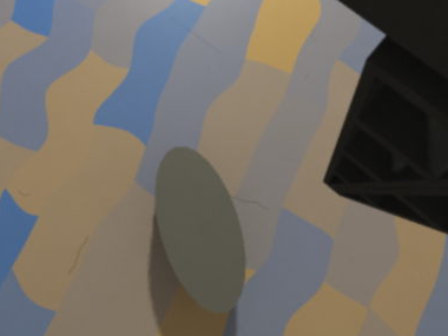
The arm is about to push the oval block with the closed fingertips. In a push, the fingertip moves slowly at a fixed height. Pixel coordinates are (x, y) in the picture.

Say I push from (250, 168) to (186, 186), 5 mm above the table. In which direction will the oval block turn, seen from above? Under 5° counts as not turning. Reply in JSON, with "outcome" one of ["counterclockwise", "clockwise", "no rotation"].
{"outcome": "counterclockwise"}
